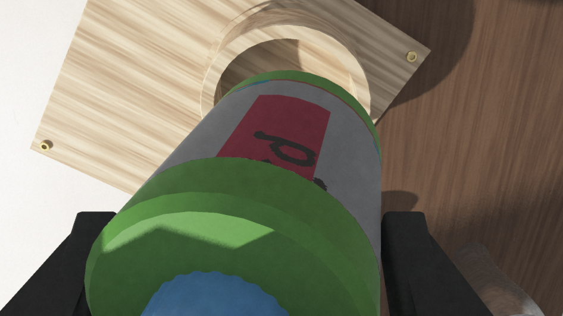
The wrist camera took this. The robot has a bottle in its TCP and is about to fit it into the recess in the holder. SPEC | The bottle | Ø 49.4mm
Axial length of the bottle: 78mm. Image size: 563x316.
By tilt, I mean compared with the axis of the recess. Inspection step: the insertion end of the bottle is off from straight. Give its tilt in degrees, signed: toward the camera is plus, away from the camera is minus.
-3°
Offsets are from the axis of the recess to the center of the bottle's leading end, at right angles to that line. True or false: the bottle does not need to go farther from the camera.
False
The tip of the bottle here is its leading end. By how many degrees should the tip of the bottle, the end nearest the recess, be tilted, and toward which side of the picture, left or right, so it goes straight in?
11° to the left
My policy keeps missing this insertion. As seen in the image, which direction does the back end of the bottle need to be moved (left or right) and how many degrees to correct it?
Right, 11 degrees
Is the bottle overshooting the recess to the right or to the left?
right
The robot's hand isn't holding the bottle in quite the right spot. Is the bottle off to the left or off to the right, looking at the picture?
It's off to the right.
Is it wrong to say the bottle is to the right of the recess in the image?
No
